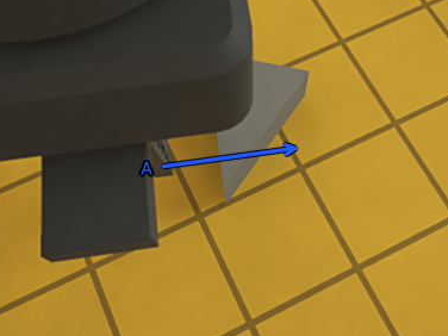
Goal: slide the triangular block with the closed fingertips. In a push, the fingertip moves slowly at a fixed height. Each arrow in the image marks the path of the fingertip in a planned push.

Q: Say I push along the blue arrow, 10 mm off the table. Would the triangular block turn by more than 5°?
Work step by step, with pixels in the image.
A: The push goes from (163, 166) to (295, 148).
In the image, it goes mostly right.
The center of mass is at (247, 112).
The push's line passes below the center of mass.
Pushing right, below the center of mass, turns it counterclockwise.
Answer: Yes
